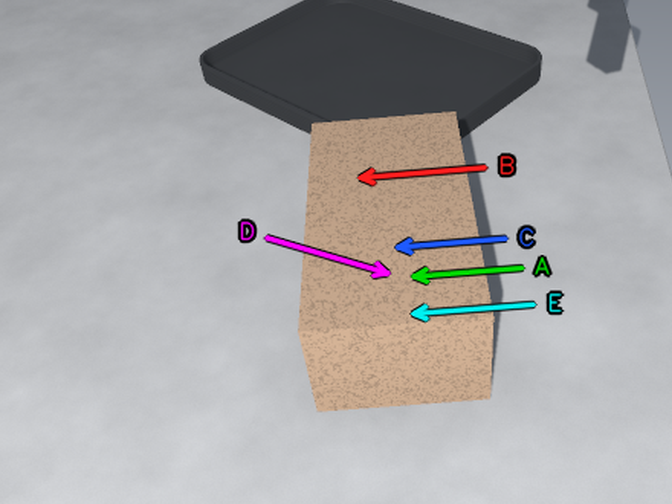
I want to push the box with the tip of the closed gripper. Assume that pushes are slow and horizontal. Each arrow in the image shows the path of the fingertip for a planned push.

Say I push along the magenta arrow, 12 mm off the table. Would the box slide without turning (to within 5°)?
Yes
